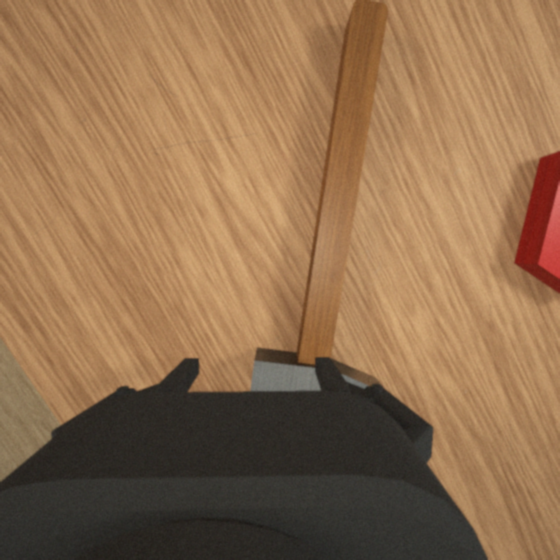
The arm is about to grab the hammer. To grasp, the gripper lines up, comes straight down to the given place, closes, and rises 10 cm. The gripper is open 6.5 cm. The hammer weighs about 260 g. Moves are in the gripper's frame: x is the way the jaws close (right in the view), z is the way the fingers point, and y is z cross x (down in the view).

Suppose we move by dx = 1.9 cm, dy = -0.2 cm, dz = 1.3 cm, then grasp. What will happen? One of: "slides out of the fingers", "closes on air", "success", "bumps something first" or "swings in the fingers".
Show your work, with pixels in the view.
Open fingertips: [236, 353] and [342, 353]
Their height above the table: 1.3 cm
Way in: clear.
The fingers overlap it by 0.8 cm from their tips.
Width at the pads: 4.6 cm
Once gripped, the pads press on it about 5° from head-on.
Weight: about 260 g
Center of mass: [309, 352], 1.4 cm horizontally from the middle of where it's gripped
The pads can hold that.
Answer: success
